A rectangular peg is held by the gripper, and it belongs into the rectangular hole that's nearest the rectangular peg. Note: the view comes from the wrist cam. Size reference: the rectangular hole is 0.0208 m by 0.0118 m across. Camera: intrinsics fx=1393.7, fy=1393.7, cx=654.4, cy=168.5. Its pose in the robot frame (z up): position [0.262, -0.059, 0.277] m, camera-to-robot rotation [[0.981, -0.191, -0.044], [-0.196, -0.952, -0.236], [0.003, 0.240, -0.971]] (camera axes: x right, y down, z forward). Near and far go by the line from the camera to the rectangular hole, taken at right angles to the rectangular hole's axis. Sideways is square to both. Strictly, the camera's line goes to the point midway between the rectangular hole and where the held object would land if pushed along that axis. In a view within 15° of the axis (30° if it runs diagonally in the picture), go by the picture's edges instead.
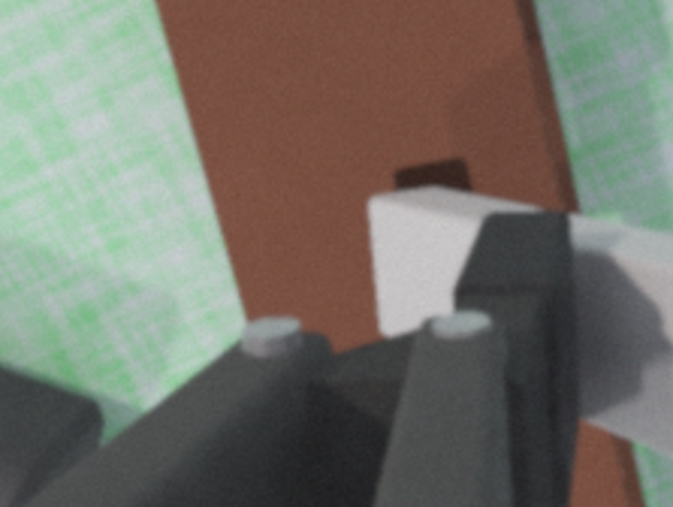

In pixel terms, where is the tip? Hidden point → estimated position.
(409, 260)
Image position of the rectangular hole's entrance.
(443, 226)
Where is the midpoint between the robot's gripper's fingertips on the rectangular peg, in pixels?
(664, 317)
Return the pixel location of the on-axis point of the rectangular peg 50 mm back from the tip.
(588, 315)
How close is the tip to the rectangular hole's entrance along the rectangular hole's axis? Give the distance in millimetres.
15.6 mm
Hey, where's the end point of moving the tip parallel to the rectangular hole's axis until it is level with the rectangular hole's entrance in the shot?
(426, 229)
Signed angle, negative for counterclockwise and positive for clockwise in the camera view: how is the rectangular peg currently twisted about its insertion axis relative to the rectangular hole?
10°
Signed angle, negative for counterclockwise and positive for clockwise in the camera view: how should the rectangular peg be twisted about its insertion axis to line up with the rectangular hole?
-10°
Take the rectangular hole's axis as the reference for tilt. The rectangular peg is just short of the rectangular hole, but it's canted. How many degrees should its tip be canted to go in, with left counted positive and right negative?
-25°
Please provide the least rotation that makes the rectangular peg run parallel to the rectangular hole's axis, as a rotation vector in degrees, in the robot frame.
[1, -35, 0]
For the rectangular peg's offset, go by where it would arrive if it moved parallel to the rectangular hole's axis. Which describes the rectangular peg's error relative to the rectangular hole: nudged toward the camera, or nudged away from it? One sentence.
It's nudged away from the camera.
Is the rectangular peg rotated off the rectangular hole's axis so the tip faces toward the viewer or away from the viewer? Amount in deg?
Away, 25°
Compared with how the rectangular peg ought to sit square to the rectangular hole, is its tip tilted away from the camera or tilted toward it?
Away from the camera
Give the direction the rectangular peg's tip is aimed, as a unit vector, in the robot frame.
[-0.57, -0.02, -0.82]
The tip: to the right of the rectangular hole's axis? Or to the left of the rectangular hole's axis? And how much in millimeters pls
Left, 2.1 mm
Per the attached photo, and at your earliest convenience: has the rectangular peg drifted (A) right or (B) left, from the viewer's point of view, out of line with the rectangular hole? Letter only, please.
B
